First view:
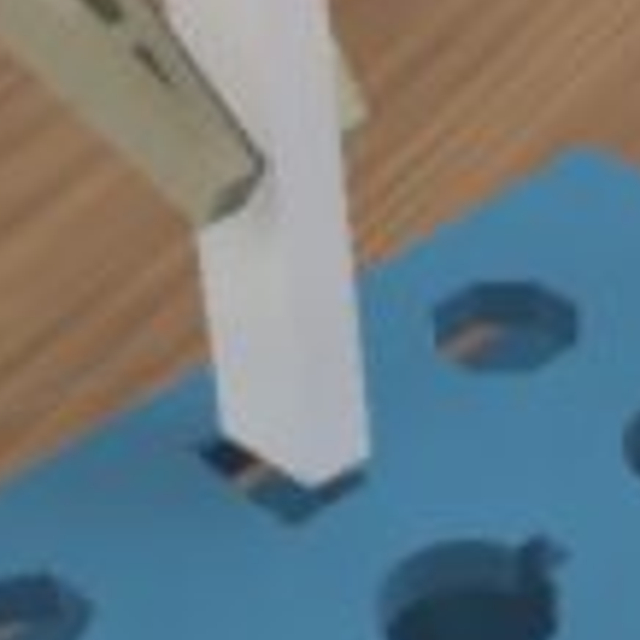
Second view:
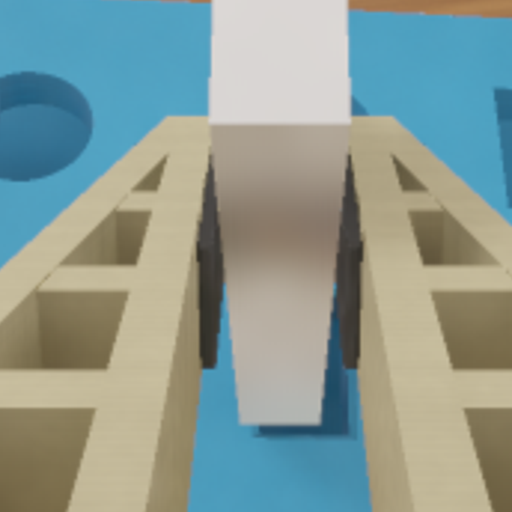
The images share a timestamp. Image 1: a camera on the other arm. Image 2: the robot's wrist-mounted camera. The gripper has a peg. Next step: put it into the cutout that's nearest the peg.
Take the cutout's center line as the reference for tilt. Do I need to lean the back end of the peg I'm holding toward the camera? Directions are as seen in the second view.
No.
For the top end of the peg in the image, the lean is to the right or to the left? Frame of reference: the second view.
left
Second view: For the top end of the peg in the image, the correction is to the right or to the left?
right
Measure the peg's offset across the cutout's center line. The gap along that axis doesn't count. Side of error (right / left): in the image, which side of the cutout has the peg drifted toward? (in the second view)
Left
